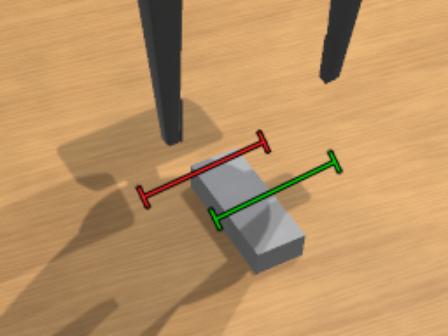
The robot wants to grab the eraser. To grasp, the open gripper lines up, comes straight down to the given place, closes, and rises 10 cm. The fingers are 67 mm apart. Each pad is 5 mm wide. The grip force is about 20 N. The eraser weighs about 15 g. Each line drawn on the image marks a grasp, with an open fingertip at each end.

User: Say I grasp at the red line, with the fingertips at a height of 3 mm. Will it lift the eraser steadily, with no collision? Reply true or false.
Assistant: false
